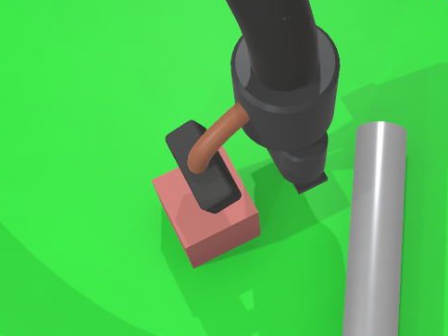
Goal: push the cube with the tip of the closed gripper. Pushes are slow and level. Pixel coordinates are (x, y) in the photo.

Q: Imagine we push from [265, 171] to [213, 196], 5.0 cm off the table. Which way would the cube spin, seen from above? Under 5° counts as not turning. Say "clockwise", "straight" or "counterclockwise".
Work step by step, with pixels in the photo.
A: In the photo, it goes mostly left.
The center of mass is at [207, 208]. Projected to the push's height, it's at [205, 199].
The push's line passes through the center of mass.
Pushing left, through the center of mass, slides it with almost no turn.
Answer: straight
